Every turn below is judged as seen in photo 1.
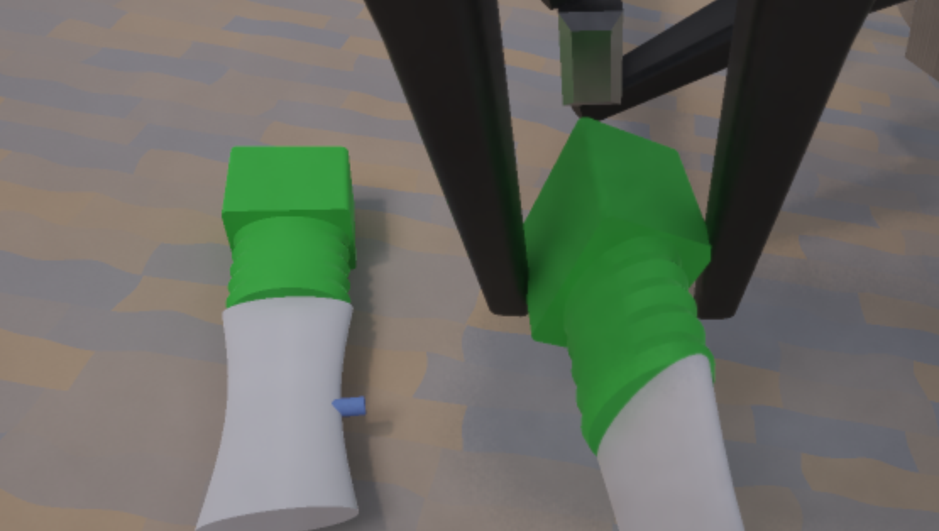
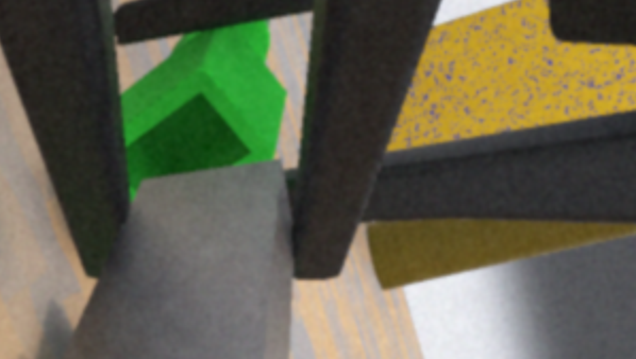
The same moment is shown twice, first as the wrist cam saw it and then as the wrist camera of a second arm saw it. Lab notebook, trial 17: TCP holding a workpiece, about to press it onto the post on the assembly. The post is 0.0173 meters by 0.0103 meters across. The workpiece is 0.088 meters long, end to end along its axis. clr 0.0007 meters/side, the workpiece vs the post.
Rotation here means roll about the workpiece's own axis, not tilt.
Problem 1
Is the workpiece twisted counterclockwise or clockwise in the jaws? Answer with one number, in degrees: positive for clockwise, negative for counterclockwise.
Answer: 27

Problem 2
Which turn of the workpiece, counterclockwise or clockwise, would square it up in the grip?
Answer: counterclockwise

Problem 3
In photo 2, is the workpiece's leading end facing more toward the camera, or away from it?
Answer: toward
